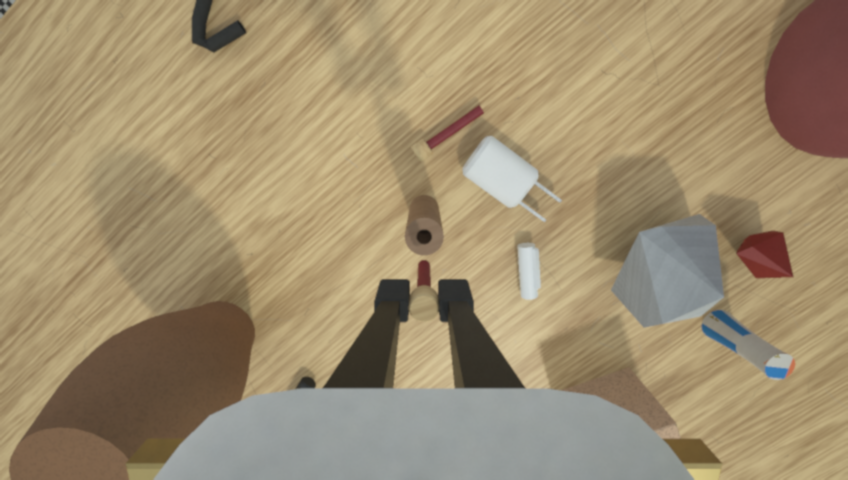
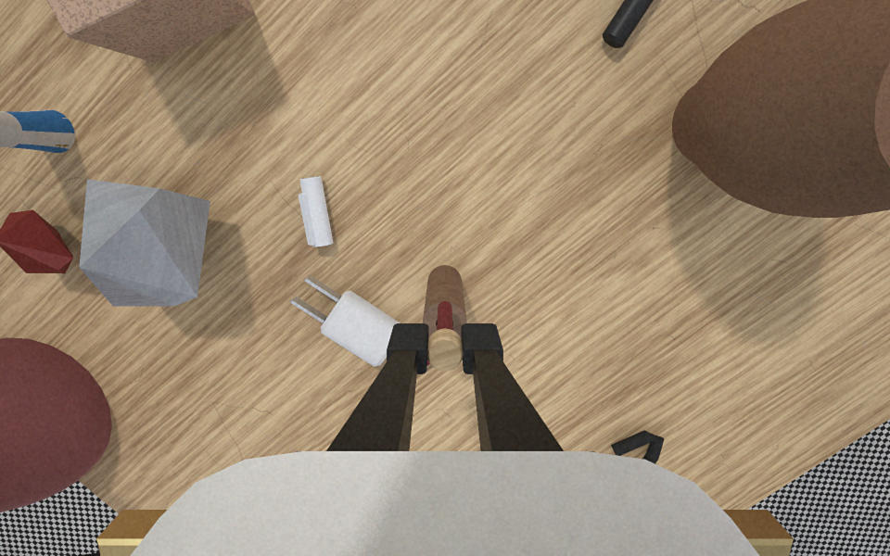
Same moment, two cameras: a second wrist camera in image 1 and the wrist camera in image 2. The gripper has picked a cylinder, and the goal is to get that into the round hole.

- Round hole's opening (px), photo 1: (424, 236)
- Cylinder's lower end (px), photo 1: (424, 265)
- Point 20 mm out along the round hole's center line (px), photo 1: (424, 250)
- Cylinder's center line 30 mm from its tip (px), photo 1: (424, 295)
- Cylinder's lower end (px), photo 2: (444, 308)
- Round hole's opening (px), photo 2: (444, 323)
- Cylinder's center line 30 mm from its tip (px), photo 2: (444, 341)
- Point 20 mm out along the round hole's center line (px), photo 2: (444, 344)
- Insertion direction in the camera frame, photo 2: [0.00, -0.26, 0.97]
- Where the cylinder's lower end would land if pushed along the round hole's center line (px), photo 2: (444, 299)
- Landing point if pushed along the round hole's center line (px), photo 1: (424, 258)
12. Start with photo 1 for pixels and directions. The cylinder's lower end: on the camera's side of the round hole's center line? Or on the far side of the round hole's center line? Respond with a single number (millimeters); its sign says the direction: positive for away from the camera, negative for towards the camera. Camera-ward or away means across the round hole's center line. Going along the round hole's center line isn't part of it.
9
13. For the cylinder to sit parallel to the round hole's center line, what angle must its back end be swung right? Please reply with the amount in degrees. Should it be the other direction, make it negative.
0
